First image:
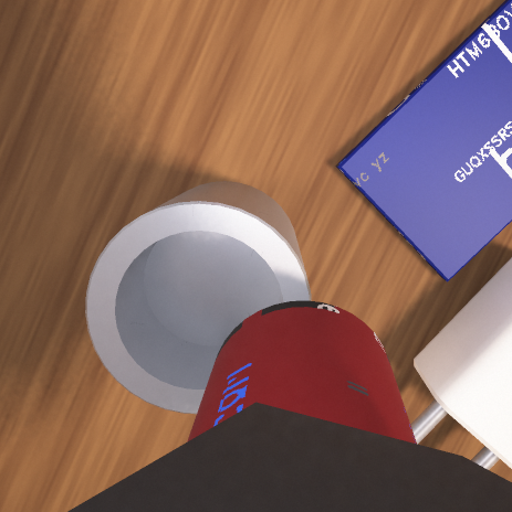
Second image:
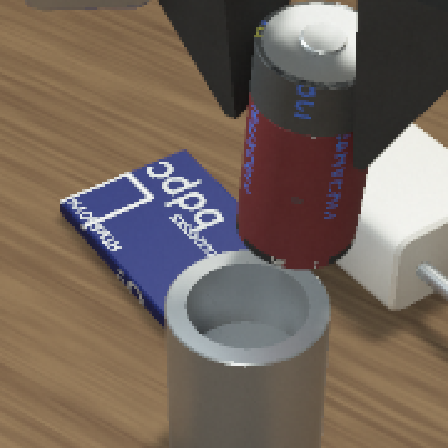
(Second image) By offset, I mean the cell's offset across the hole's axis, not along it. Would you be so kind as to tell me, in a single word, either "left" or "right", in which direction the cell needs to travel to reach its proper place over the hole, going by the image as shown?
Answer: left
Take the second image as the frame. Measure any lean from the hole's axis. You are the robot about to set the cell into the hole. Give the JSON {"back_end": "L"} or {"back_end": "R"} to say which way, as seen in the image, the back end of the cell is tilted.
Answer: {"back_end": "R"}
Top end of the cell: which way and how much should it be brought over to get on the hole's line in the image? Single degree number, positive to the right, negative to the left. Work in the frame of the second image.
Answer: -4°
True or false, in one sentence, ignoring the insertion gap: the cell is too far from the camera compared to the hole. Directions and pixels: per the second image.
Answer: True, it is too far from the camera.
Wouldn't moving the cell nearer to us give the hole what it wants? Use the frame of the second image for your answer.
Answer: Yes
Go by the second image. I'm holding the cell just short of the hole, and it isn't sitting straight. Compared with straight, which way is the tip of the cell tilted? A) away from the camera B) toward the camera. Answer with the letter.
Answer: A
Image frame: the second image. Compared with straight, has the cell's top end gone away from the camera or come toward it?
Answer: Toward
